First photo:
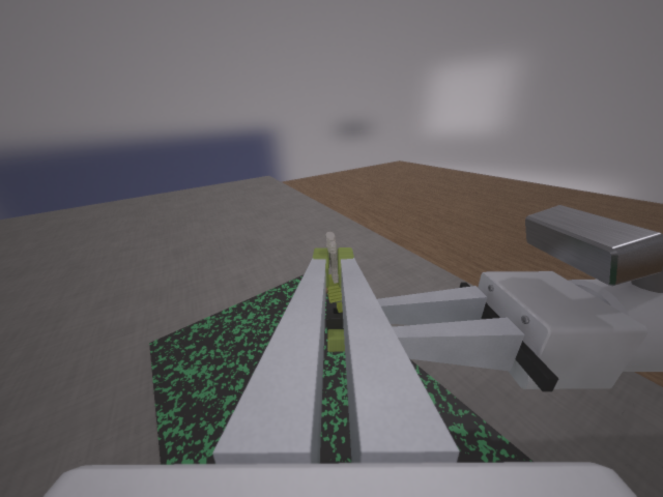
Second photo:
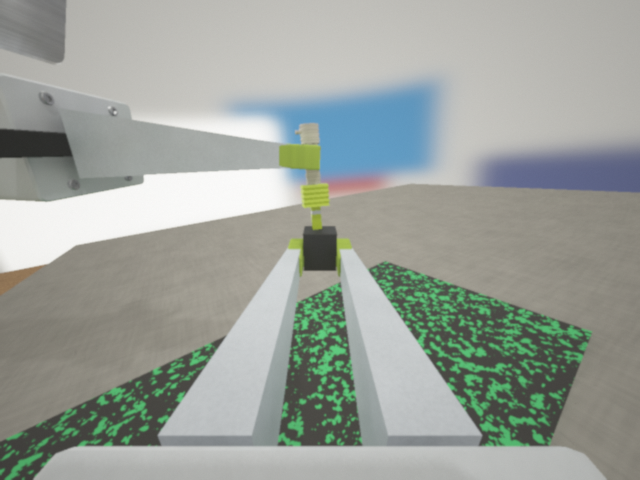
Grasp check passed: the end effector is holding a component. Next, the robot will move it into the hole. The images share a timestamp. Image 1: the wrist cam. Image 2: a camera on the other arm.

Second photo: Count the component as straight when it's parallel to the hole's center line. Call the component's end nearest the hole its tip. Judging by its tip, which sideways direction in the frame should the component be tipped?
Left

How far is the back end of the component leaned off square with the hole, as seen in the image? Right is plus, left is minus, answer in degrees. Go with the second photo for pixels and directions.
-4°

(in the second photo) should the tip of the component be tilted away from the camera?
yes

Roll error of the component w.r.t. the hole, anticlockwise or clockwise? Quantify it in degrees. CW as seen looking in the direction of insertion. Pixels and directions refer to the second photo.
Can't tell exactly from this view: probably between 9° clockwise and 21° anticlockwise. I'd look again from closer, or from another side.

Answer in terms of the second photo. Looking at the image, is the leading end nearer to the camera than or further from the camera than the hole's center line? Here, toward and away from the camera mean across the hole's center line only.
nearer

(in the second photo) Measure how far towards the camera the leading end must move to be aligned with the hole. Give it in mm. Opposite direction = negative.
-2.6

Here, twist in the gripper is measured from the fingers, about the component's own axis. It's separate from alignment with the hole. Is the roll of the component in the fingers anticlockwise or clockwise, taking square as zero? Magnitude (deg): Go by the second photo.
Unclear from this view: somewhere between 6° anticlockwise and 36° anticlockwise. A closer look or another angle would help.
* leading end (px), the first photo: (339, 309)
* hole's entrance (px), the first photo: (336, 310)
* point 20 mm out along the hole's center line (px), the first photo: (334, 284)
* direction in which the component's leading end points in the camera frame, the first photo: [0.12, 0.88, 0.47]
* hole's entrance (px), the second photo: (317, 228)
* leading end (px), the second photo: (317, 228)
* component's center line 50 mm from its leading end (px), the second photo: (309, 133)
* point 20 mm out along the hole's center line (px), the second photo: (317, 193)
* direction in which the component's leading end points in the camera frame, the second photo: [0.07, 0.96, 0.26]
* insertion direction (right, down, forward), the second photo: [0.00, 0.95, 0.32]
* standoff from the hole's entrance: 0.6 mm
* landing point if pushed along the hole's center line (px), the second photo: (317, 229)
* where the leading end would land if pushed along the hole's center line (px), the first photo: (340, 310)
